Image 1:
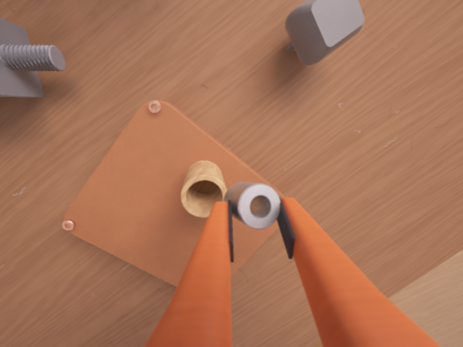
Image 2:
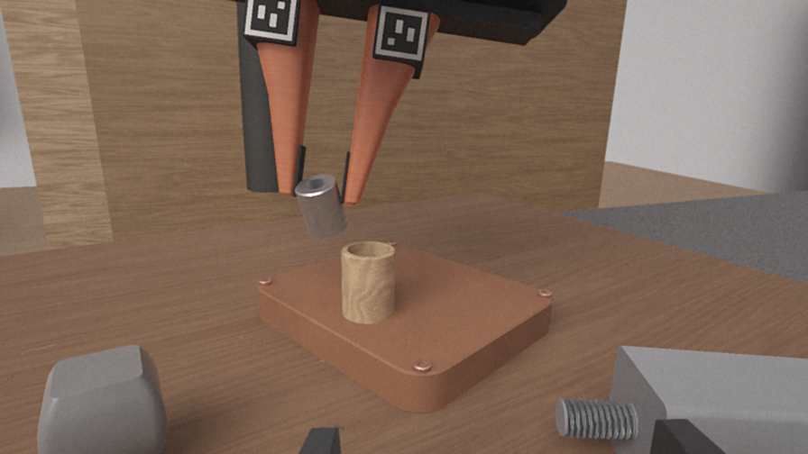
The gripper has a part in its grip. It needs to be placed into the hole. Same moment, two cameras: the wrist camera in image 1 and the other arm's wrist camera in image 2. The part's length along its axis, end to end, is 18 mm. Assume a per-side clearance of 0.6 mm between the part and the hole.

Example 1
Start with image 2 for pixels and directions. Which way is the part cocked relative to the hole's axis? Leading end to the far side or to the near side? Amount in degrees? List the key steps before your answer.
If it were straight, the part would be seen about 74° from end-on
It's seen about 59° from end-on
Its back end leans 74 - 59 = 15° to the near side, so its leading end points to the far side
Answer: 15° to the far side
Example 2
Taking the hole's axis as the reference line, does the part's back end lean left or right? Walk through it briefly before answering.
Leading end at [328, 226]
10 mm back along its center line: [321, 203]
If it were straight, that would be at [327, 200]
The difference has a component of 5.9 px left
At about 2.83 px/mm, that's 5.9 / 2.83 = 2.1 mm
Its back end leans asin(2.1 / 10) = 12° that way, so its leading end points right
Answer: left
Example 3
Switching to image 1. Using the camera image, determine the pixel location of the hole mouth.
[204, 197]
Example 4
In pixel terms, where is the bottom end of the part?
[241, 200]
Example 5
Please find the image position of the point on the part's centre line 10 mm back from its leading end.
[251, 203]
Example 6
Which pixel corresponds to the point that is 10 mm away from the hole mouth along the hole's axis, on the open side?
[204, 207]
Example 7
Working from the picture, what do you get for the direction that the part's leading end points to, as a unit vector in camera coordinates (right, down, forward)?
[-0.28, 0.01, 0.96]
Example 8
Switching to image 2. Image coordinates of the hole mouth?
[368, 249]
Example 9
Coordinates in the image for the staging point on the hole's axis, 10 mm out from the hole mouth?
[368, 223]
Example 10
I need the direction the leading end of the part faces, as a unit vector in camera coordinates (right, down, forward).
[0.16, 0.82, 0.55]
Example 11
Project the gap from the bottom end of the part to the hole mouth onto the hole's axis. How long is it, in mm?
8.7 mm
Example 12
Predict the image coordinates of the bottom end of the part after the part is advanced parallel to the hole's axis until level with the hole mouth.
[328, 249]
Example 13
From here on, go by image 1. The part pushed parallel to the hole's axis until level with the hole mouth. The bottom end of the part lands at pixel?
[238, 191]
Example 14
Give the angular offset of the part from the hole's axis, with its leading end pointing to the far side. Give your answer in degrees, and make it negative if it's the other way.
16
